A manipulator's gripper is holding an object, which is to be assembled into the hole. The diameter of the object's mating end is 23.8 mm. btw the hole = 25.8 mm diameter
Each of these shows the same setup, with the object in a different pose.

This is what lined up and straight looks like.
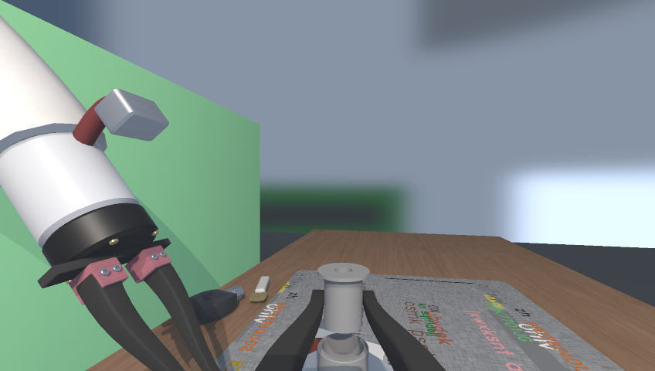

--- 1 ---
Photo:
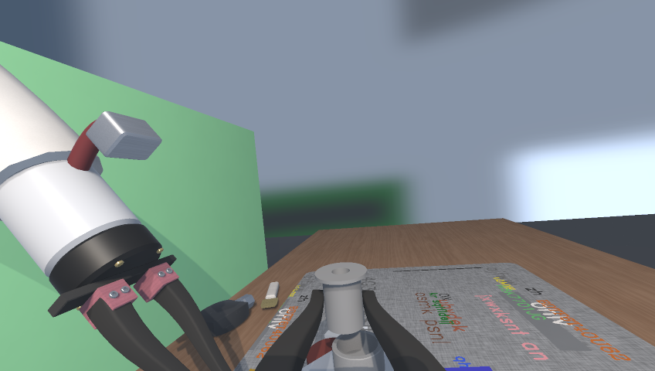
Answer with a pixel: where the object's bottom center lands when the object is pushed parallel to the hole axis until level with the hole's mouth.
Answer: (347, 344)
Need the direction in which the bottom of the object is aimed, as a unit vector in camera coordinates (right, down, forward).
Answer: [0.09, 0.99, 0.06]
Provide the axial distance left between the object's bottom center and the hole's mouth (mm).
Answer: 13.1 mm

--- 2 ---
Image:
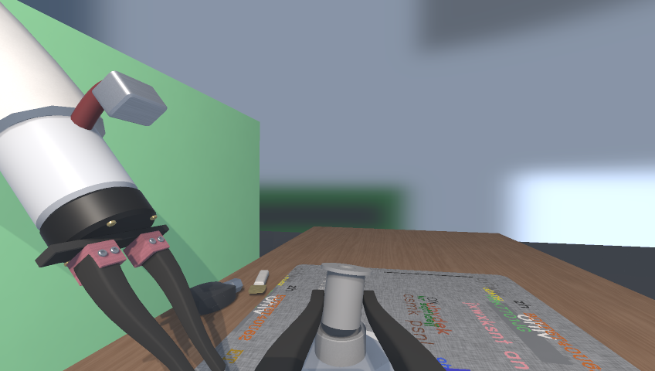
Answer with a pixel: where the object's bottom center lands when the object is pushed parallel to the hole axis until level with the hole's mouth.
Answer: (340, 329)
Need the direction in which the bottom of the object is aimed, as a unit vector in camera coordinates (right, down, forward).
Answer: [-0.12, 0.98, -0.14]
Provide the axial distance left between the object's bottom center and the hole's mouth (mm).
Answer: 3.9 mm

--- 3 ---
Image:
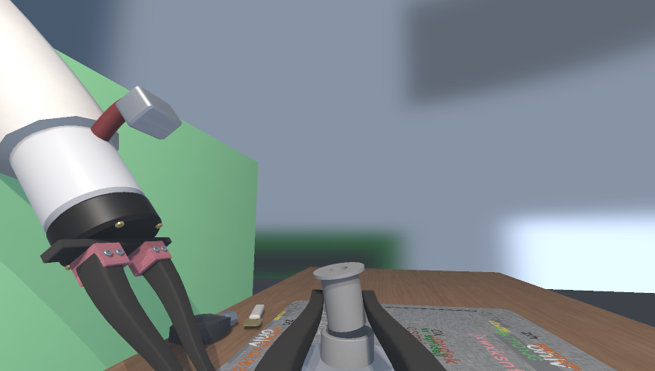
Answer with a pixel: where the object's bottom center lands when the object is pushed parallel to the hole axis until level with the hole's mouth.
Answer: (347, 328)
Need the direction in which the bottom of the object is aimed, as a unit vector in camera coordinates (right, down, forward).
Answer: [0.15, 0.99, -0.06]
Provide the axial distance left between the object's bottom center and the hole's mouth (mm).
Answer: 3.0 mm

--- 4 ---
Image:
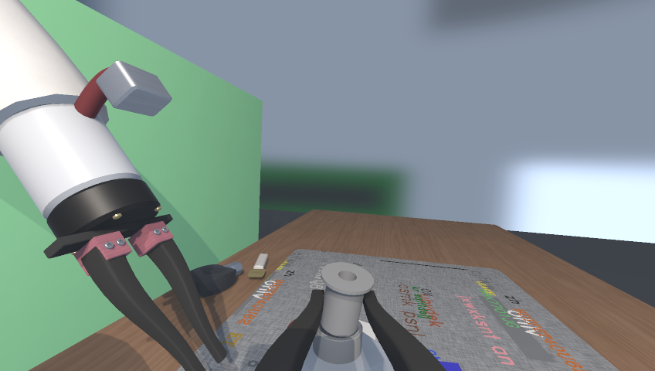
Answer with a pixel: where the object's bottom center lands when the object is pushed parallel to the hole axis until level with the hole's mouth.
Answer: (338, 328)
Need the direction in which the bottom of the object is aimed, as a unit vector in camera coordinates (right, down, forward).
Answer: [-0.15, 0.96, 0.24]
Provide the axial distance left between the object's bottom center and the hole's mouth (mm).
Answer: 4.2 mm

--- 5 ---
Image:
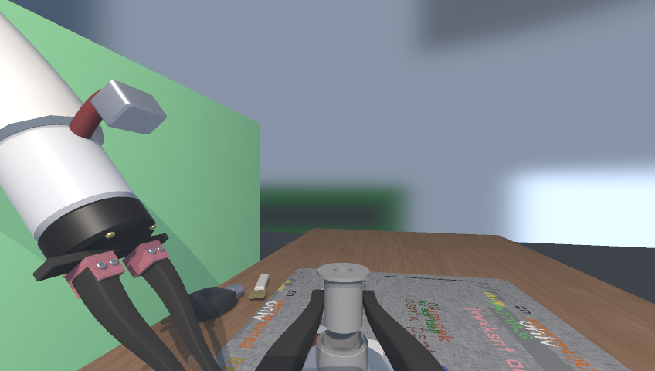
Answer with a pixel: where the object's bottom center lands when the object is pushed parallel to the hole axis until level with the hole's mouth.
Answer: (342, 338)
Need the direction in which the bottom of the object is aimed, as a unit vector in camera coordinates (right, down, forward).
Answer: [-0.01, 1.00, 0.02]
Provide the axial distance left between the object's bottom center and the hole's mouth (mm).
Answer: 9.4 mm

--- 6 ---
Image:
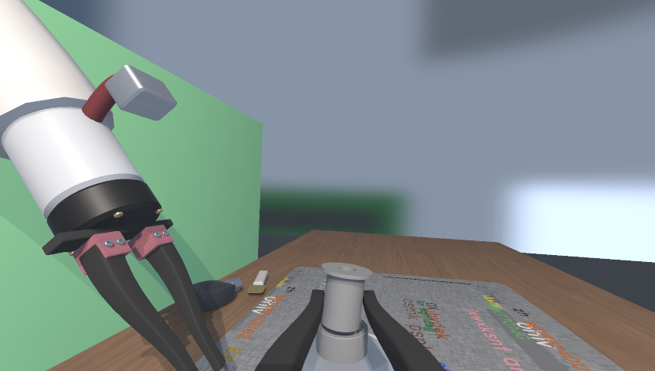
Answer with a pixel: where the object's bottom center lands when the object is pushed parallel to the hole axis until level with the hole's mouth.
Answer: (340, 326)
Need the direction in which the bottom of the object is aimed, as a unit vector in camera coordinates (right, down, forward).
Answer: [-0.13, 0.99, -0.05]
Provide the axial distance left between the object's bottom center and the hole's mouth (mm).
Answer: 1.9 mm

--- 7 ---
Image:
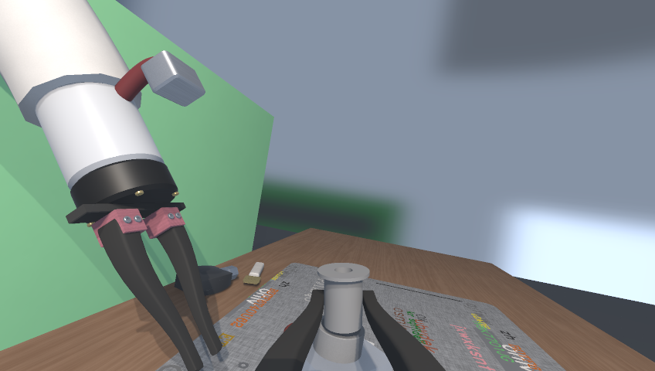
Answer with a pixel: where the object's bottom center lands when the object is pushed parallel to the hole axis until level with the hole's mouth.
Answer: (341, 331)
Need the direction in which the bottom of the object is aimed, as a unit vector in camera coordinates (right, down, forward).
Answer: [-0.01, 1.00, 0.02]
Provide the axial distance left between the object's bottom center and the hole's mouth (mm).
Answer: 5.2 mm
